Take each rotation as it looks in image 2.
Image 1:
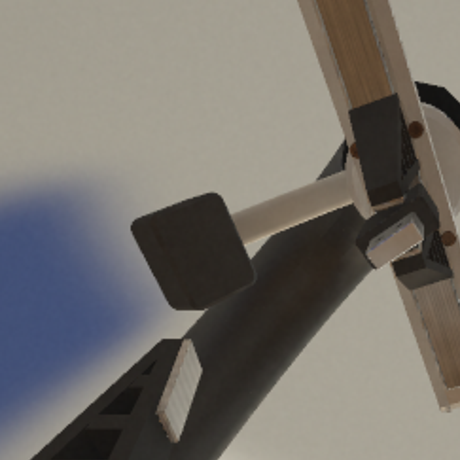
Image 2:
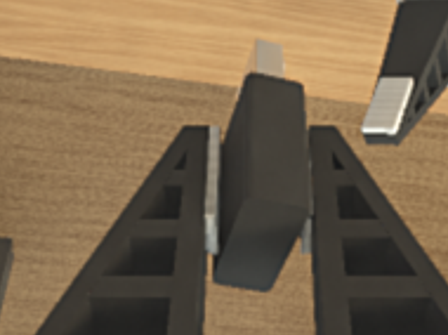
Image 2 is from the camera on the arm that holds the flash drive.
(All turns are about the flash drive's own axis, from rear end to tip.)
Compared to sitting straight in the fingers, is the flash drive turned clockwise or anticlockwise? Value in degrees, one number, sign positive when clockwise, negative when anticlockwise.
16
